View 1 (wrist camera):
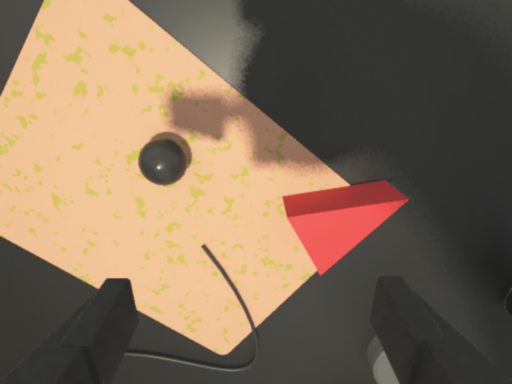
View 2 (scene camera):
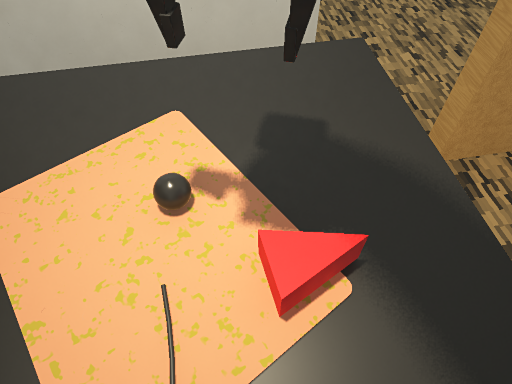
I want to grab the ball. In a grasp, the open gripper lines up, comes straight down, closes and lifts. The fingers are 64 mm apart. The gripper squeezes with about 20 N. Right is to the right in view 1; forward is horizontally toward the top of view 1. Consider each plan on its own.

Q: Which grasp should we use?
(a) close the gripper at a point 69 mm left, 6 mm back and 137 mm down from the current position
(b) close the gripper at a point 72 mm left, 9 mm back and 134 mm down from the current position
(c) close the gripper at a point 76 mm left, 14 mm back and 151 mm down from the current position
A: (c)
